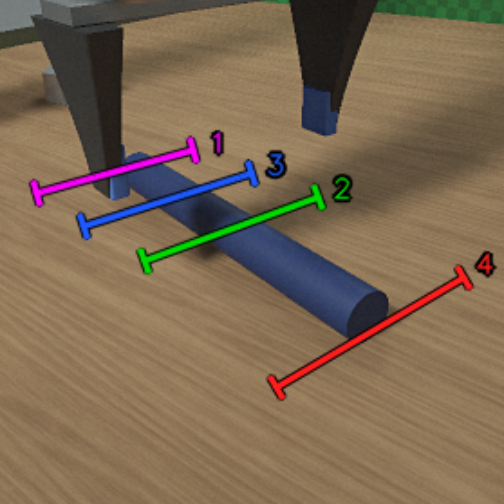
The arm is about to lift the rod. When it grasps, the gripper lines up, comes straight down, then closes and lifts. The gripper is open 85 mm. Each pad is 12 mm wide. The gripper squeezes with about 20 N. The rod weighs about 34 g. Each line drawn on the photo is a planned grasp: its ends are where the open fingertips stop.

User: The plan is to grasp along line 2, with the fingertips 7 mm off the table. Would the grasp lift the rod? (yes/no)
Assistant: yes
